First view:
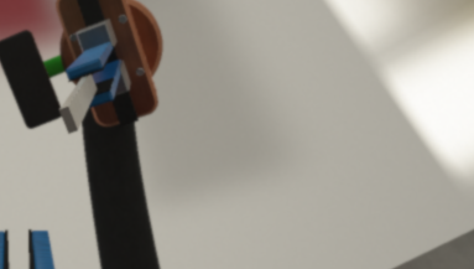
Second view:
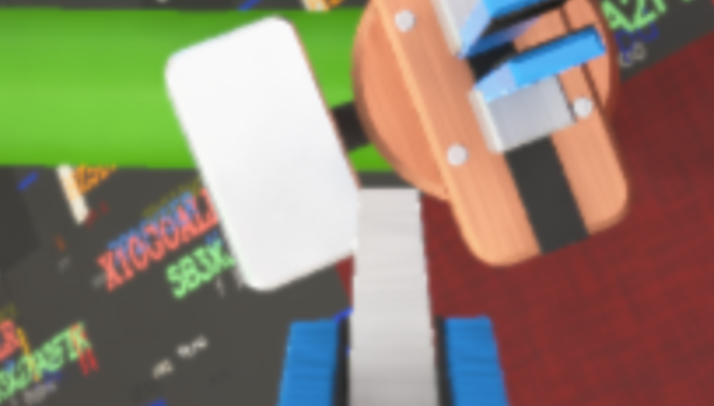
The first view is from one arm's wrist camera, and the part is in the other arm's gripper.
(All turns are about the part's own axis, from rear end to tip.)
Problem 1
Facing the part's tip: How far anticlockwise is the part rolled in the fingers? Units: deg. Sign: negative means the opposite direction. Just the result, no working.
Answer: 2
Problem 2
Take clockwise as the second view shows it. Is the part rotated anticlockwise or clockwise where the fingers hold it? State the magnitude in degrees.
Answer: 2 degrees clockwise
